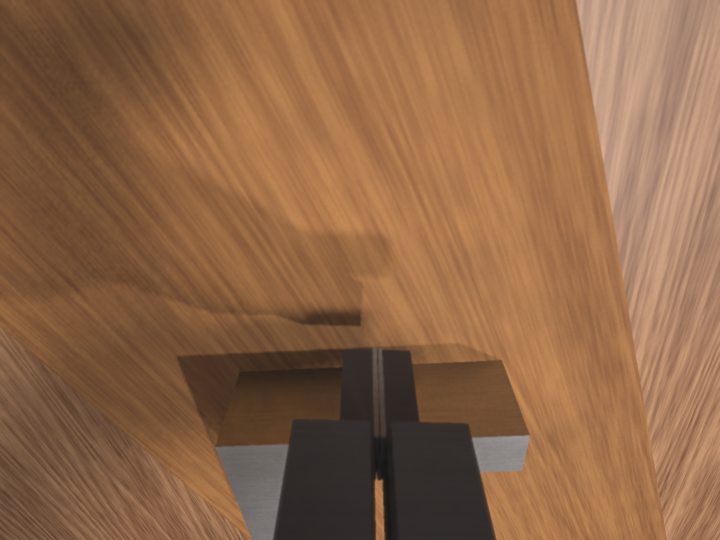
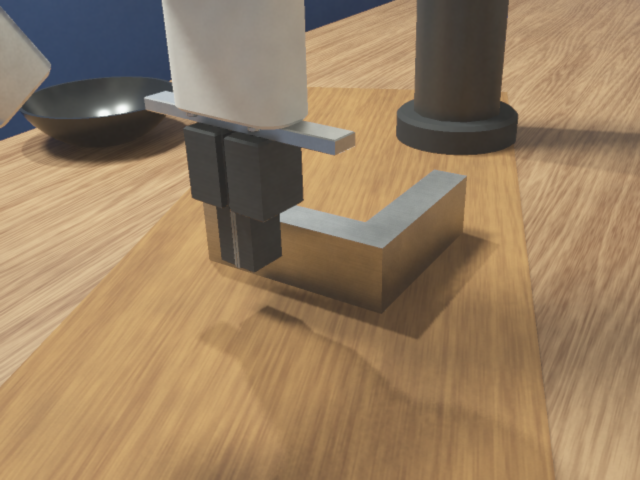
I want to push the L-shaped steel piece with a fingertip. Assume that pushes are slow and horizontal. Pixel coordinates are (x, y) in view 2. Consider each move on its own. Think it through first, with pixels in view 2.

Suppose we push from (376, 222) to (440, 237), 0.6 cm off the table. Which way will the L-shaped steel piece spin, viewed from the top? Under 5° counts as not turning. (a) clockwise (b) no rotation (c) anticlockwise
Center of mass: (351, 238)
Looking along the push, its line passes 4.2 cm left of the center of mass.
Pushing on the left turns it clockwise.
Answer: a

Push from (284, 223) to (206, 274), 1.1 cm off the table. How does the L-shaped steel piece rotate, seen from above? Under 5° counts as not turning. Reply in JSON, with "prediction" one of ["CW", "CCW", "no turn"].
Center of mass: (351, 238)
Looking along the push, its line passes 4.5 cm right of the center of mass.
Pushing on the right turns it counterclockwise.
Answer: {"prediction": "CCW"}

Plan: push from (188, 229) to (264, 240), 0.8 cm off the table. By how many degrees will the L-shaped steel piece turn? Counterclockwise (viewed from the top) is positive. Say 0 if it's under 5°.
Center of mass: (351, 238)
The line of the push goes through the center of mass.
That leaves almost no lever to turn it.
Answer: 0
